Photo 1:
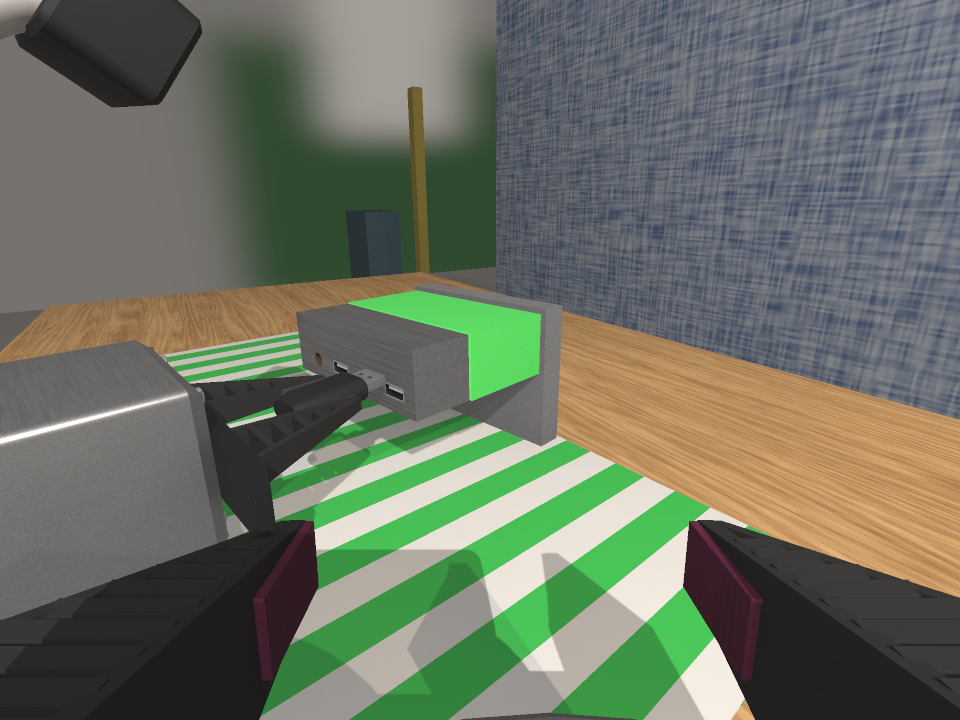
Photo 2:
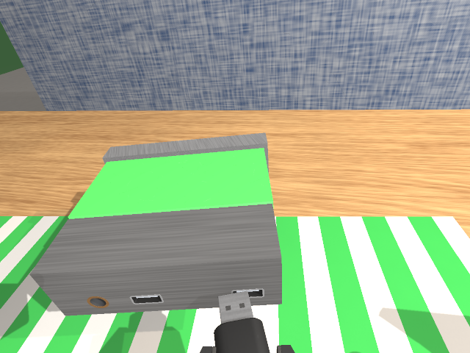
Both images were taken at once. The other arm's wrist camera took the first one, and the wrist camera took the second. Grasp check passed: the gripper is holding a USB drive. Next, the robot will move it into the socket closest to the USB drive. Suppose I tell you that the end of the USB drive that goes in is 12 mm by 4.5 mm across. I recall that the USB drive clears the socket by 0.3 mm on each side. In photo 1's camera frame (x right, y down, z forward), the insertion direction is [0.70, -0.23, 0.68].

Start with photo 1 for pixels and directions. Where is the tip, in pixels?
[375, 376]
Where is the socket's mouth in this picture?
[394, 391]
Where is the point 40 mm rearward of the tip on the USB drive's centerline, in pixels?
[295, 408]
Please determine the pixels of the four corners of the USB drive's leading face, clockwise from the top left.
[365, 368], [385, 375], [385, 385], [366, 378]
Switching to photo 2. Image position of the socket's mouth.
[247, 293]
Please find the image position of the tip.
[232, 296]
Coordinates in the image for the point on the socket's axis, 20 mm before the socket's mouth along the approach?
[250, 344]
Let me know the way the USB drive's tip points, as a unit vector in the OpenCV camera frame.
[-0.16, -0.55, 0.82]
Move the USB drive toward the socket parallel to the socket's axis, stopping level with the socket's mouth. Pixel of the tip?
[233, 284]
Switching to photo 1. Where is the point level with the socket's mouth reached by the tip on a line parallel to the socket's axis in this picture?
[385, 373]
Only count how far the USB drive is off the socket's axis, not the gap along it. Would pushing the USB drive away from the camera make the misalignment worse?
Yes
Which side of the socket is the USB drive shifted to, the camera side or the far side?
The far side, 2.2 mm.
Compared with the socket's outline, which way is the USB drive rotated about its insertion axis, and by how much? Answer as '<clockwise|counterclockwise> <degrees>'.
clockwise 4
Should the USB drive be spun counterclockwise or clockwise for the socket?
Counterclockwise
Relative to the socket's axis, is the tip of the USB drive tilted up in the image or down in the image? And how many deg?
Up, 4 deg
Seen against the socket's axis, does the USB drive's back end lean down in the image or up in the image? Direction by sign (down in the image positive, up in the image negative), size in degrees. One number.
4
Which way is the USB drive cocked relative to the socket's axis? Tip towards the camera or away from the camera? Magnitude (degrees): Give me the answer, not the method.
Away, 9 deg
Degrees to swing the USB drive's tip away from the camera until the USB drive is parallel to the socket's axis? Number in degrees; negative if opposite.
-9
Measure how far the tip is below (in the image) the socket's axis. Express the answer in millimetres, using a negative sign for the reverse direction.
-8.7
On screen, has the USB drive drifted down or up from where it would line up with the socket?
Up
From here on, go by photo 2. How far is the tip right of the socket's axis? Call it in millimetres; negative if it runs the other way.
-6.2
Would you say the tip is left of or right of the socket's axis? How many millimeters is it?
Left, 6.2 mm
